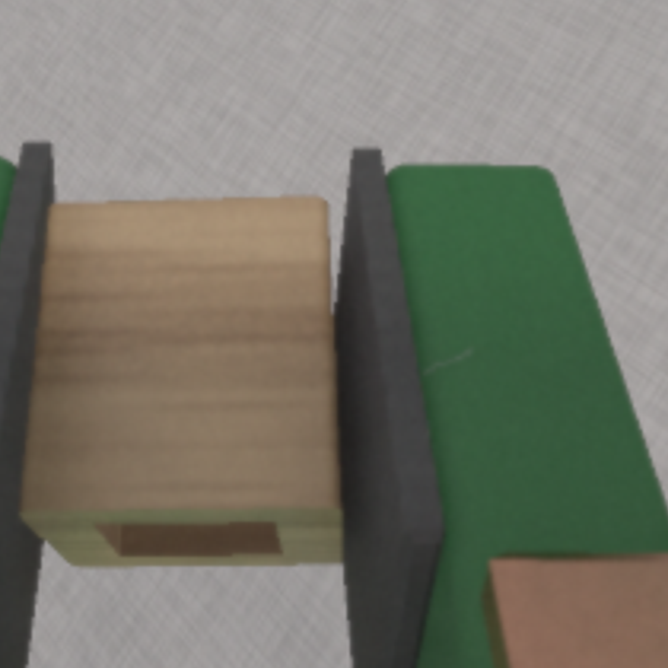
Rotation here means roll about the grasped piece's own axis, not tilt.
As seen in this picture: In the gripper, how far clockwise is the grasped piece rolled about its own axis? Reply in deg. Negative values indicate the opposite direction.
-6
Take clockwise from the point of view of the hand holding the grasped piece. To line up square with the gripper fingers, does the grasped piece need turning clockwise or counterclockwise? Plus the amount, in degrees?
6° clockwise
